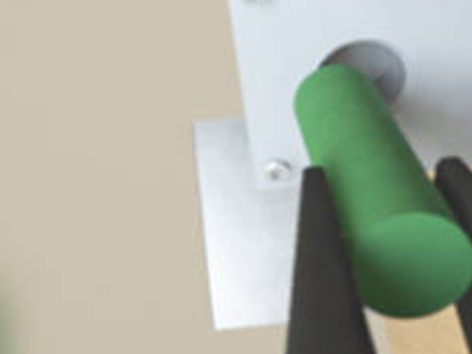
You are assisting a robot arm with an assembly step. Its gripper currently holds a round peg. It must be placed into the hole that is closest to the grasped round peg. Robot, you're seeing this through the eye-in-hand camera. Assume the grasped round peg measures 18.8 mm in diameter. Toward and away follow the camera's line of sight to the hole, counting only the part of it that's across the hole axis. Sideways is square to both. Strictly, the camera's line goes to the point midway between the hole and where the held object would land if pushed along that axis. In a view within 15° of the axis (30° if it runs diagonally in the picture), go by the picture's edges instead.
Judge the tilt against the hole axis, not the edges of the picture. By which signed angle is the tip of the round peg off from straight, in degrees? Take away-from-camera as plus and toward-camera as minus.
+7°
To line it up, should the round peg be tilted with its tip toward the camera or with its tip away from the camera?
Tilt it 7° with its tip toward the camera.
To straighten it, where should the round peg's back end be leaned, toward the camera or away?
It should be leaned away from the camera.
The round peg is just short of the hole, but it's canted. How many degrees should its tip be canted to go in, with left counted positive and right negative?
-4°
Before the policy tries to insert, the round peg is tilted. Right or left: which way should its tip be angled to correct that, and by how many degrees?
Right, 4 degrees
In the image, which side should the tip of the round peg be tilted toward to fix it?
Right
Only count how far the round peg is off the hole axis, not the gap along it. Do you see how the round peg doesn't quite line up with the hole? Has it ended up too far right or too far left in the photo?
It's ended up too far left.
